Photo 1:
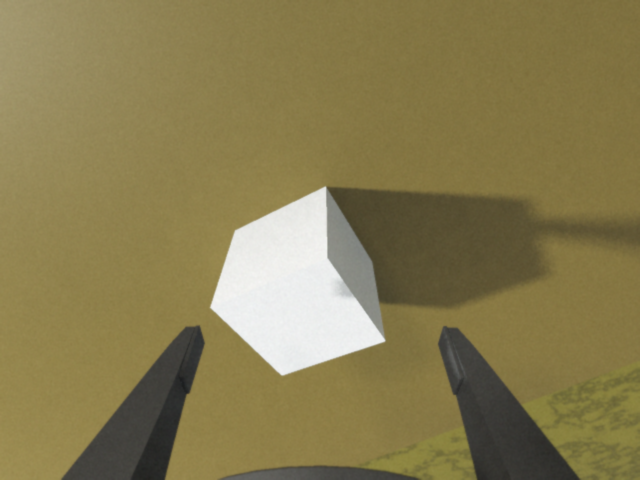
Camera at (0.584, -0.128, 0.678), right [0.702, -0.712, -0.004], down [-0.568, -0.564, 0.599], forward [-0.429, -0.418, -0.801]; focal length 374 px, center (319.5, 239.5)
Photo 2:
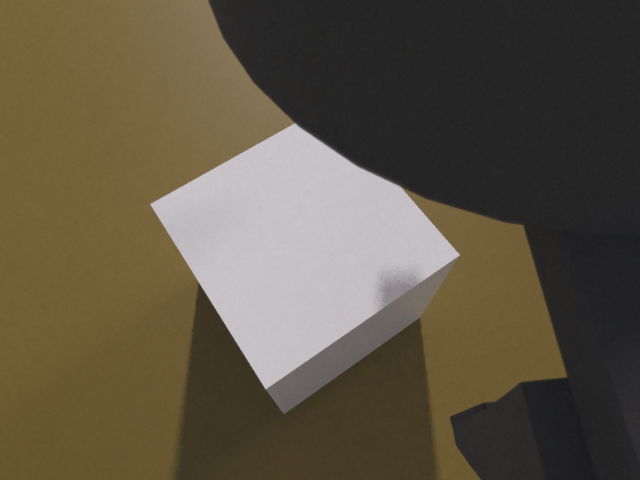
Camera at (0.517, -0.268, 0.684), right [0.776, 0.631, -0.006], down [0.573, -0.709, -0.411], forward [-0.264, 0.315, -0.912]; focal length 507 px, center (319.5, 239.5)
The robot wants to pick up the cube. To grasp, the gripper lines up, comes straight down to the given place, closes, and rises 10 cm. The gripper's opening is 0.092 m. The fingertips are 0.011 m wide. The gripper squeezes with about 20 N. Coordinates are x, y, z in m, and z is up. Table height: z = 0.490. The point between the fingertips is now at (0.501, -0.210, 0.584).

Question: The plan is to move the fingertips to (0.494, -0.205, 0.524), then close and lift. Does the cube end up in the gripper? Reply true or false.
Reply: false

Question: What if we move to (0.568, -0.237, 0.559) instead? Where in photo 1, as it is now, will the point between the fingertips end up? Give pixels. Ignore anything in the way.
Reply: (489, 239)

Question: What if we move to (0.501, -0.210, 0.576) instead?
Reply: (321, 318)

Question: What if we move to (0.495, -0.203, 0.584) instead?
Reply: (297, 333)

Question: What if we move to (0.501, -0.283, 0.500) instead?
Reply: (402, 283)
